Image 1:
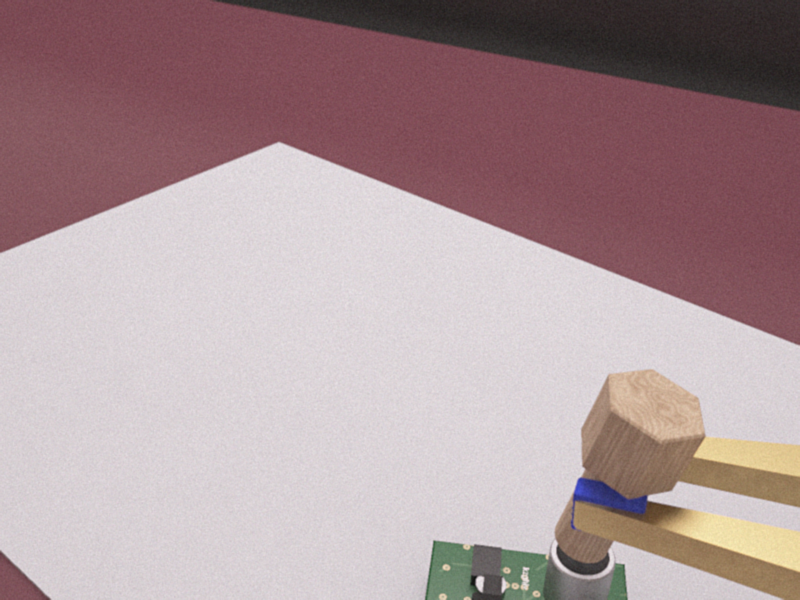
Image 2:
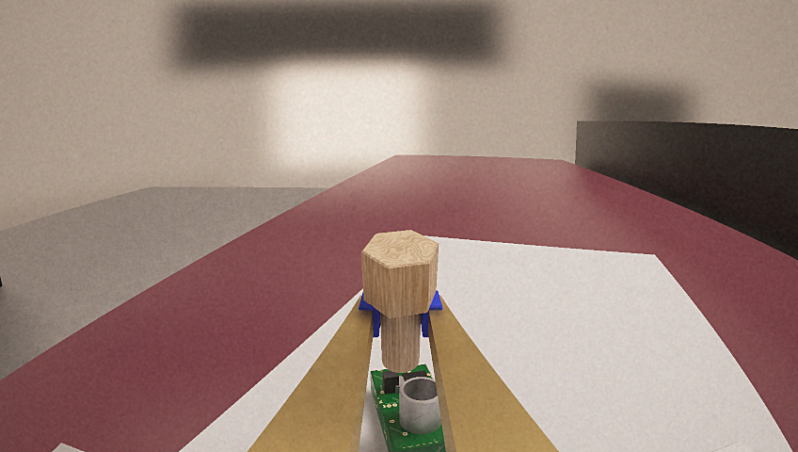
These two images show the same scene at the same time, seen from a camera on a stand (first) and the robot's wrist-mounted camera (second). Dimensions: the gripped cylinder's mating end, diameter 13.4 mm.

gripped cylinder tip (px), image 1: x=581, y=539
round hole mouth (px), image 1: x=582, y=554
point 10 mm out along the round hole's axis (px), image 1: x=588, y=526
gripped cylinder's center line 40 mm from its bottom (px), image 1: x=644, y=424
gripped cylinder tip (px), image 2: x=400, y=359
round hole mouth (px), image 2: x=421, y=389
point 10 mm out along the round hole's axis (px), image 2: x=422, y=367
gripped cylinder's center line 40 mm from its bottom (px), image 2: x=400, y=265
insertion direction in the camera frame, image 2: [0.00, 0.97, 0.23]
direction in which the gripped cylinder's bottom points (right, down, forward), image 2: [0.00, 0.90, 0.43]
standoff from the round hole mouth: 13.3 mm
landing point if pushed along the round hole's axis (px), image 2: x=400, y=388
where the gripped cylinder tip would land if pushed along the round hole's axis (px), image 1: x=573, y=576

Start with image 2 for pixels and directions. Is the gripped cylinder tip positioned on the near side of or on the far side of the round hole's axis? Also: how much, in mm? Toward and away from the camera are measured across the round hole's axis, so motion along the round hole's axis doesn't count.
far side, 0.4 mm

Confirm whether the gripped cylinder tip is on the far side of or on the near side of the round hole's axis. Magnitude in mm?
far side, 0.4 mm

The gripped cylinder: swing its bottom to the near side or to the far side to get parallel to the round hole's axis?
near side

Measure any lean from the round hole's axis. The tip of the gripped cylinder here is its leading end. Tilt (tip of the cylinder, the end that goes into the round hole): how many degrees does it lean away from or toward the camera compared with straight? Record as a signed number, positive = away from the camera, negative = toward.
12°

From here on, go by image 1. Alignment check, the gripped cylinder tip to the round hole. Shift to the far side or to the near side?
far side

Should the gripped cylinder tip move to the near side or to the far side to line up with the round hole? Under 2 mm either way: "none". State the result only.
far side
